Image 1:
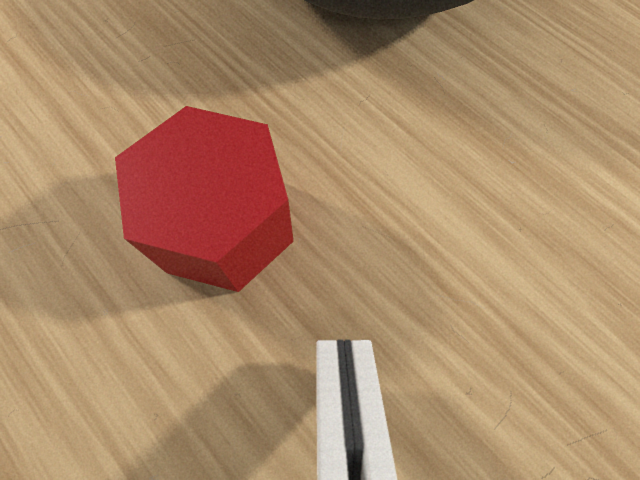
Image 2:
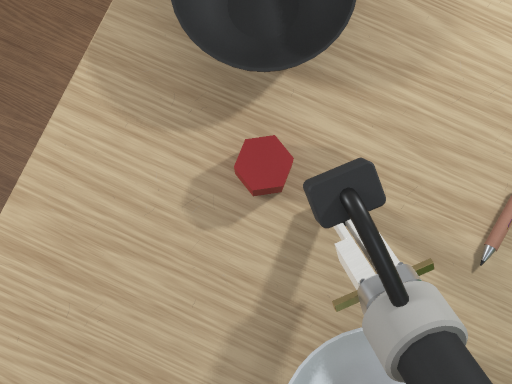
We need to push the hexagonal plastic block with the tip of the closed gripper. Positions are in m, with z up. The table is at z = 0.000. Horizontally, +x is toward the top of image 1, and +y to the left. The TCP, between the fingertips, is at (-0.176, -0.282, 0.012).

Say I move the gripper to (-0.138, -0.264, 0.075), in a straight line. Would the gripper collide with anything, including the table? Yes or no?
No
